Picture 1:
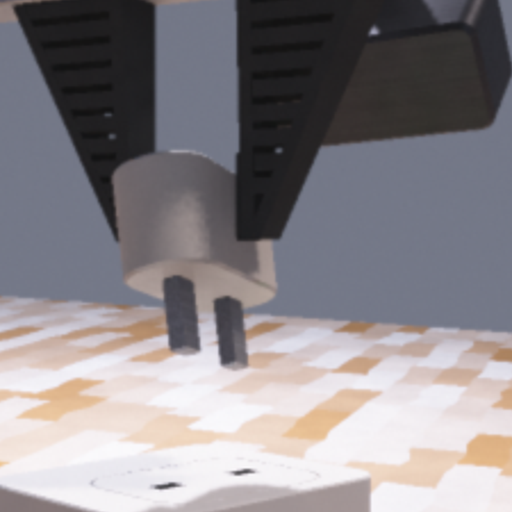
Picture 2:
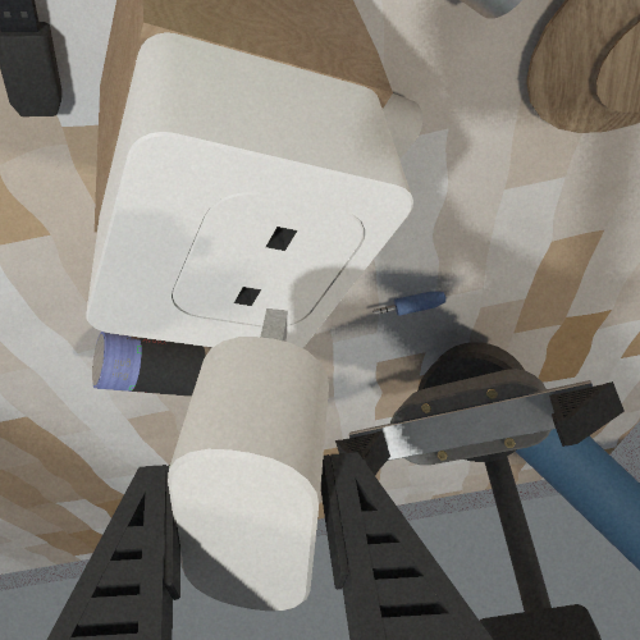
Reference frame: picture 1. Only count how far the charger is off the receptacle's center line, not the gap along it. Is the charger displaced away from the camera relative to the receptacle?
Yes
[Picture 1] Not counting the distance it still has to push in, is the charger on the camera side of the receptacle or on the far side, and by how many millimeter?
On the far side, 2 mm.
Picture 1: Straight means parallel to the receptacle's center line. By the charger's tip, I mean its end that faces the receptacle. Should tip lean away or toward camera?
away
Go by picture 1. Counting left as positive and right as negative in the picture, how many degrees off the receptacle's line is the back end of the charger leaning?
5°
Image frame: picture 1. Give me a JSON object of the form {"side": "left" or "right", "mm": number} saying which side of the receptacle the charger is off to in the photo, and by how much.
{"side": "right", "mm": 2}
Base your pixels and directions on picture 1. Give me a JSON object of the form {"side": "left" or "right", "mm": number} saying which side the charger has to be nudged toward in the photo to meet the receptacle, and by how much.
{"side": "left", "mm": 2}
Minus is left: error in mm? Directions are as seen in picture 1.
2 mm
